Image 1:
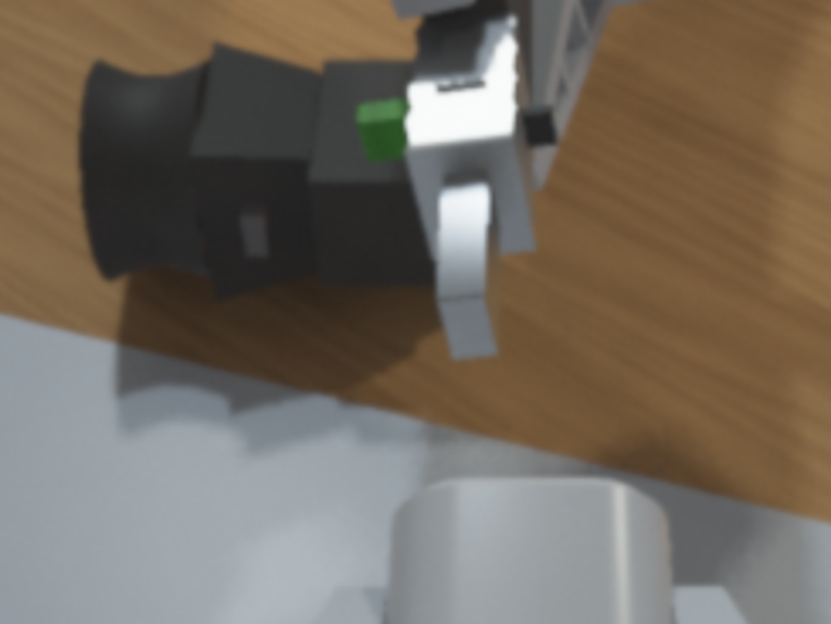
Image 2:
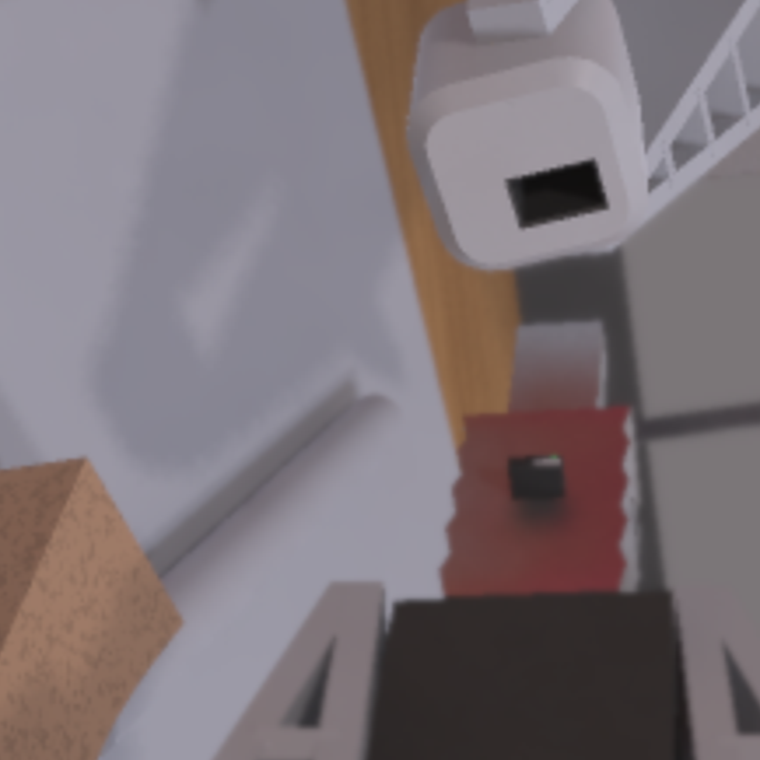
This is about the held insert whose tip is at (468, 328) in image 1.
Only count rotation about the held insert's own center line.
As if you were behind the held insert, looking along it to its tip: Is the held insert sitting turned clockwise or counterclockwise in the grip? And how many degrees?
7° counterclockwise

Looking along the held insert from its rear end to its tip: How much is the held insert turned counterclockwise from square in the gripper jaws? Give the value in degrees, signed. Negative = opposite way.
7
